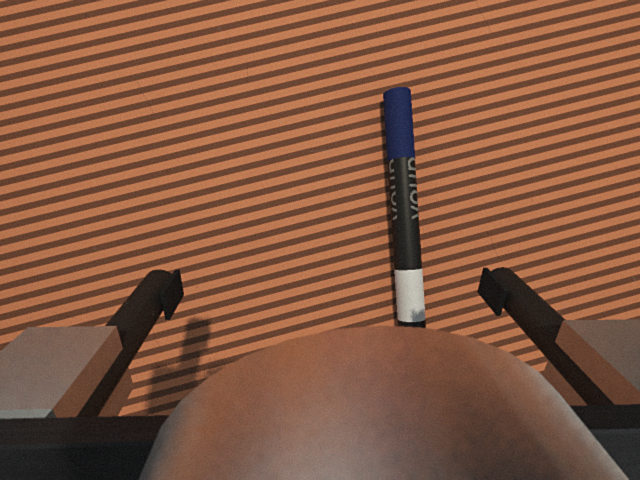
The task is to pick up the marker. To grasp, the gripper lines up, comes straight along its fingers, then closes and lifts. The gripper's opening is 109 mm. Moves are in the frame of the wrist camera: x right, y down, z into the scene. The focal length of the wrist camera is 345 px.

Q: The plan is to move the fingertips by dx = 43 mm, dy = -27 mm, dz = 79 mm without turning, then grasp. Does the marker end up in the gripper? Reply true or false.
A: true
